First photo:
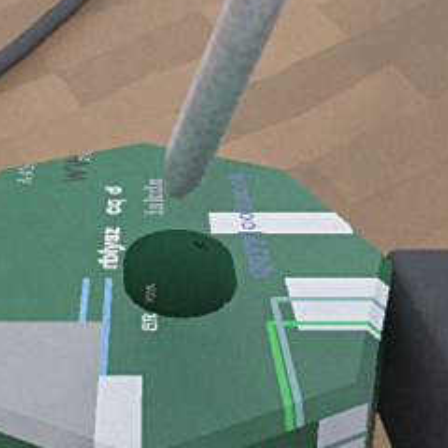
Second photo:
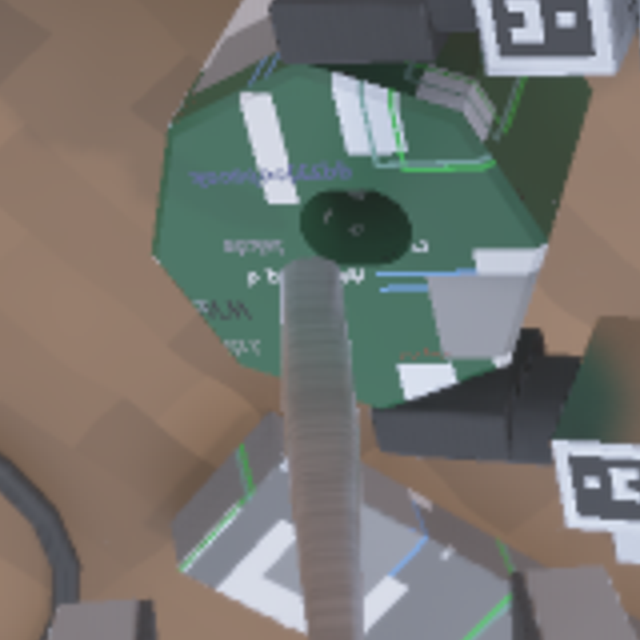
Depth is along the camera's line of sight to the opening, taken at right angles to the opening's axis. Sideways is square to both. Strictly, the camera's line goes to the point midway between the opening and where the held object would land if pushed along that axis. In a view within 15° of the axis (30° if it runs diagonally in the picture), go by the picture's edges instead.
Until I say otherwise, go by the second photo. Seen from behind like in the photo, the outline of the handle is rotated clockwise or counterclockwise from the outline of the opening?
clockwise

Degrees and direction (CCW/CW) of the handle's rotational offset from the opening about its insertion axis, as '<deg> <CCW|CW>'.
7 CW

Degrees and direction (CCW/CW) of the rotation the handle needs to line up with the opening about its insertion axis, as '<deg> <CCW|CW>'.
7 CCW

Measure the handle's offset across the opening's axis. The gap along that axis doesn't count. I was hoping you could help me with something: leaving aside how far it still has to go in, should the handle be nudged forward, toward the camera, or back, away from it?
forward

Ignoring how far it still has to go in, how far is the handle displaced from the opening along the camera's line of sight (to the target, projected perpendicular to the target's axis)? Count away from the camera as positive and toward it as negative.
+2.4 mm

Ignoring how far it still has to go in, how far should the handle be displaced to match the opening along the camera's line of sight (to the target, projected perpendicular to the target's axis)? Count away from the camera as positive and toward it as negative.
-2.4 mm

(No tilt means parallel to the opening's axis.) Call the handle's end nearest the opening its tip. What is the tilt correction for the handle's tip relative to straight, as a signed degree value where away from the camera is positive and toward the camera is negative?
-23°

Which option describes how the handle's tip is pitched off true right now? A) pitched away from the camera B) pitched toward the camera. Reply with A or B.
A

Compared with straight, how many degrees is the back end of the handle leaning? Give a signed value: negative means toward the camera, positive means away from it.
-23°

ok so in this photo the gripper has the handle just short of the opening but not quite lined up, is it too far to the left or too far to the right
too far to the left

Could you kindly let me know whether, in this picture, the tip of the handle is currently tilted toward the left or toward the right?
The tip is tilted toward the left.
